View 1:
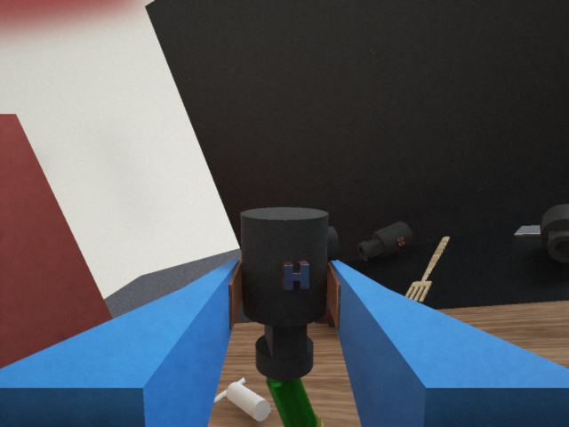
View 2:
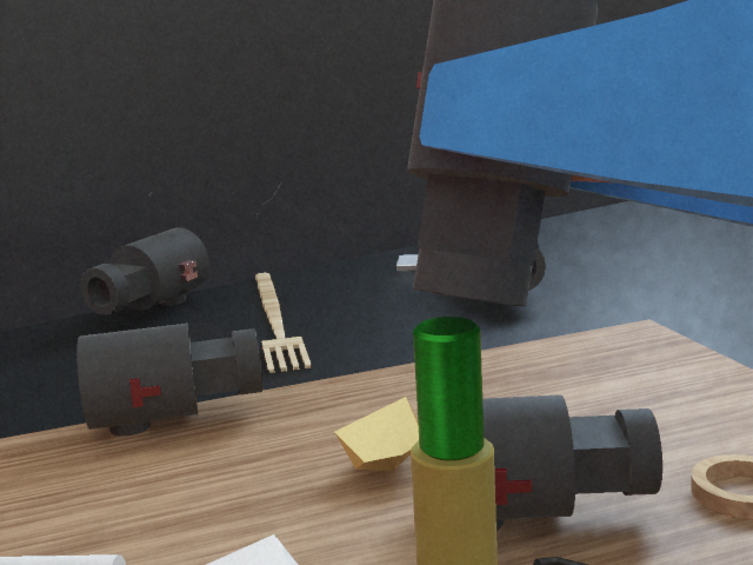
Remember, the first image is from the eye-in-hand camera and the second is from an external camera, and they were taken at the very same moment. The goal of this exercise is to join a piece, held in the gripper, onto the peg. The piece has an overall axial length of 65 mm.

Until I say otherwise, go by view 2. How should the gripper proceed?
Tilt the piece's back end 11 degrees left and 17 degrees to the near side, pivoting on its leading end. Move the piece 5.2 mm left and 0.8 mm to the near side. Then slide it straight on.
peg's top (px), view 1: [280, 373]
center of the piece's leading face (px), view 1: [284, 363]
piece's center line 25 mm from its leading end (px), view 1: [284, 308]
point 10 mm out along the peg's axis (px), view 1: [272, 353]
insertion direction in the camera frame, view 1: [0.34, 0.93, 0.16]
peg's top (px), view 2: [446, 325]
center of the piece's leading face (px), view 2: [469, 298]
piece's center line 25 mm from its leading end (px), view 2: [486, 184]
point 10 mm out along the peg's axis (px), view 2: [444, 282]
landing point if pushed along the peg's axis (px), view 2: [470, 323]
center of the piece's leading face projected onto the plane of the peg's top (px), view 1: [289, 375]
